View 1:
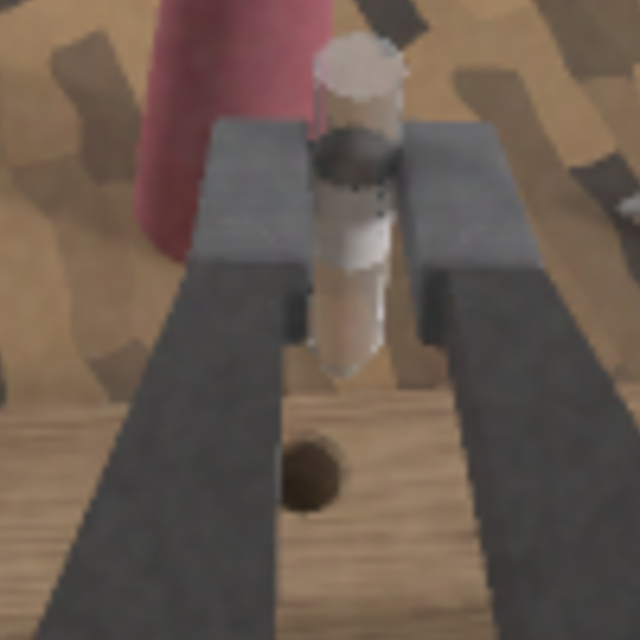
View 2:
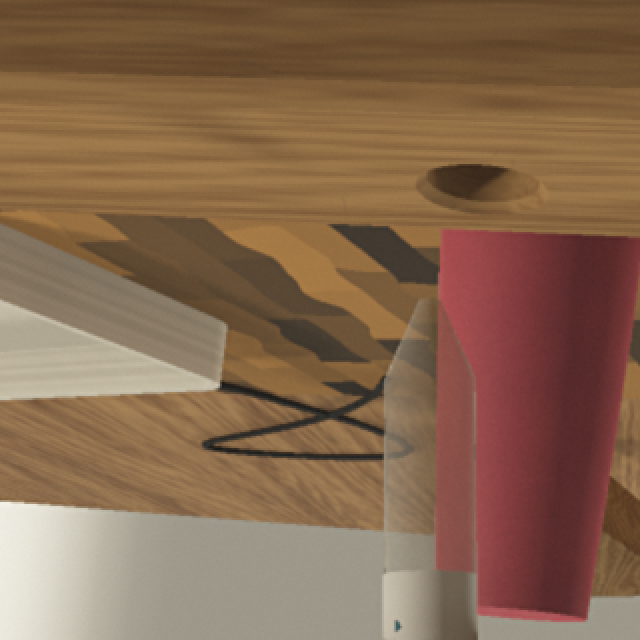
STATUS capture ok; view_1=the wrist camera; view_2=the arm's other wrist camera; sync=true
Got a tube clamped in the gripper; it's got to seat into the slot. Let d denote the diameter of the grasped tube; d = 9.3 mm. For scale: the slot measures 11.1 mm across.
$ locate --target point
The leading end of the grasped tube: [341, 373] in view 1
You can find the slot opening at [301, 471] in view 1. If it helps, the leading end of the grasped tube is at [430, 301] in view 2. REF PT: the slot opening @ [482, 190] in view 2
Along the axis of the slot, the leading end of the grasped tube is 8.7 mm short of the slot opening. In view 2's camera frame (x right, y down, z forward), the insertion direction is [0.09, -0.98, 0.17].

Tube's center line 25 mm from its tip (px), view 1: [348, 256]
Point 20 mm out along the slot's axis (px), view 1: [318, 386]
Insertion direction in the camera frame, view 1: [-0.08, 0.65, 0.76]
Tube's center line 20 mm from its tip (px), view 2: [430, 491]
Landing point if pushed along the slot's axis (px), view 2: [437, 222]
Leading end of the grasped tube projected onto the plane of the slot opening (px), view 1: [333, 409]
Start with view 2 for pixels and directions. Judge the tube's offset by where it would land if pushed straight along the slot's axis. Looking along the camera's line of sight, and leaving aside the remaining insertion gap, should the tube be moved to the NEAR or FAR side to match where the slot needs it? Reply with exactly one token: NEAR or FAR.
NEAR
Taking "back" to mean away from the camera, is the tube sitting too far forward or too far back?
too far back
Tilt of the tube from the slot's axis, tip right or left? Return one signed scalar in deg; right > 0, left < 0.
-5.4
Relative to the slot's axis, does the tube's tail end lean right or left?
Right
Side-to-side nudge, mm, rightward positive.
4.1 mm
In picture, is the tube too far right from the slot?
No
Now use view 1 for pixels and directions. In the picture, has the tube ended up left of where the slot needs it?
No
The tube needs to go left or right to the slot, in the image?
Left
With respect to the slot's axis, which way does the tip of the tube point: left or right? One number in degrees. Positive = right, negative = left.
5.2
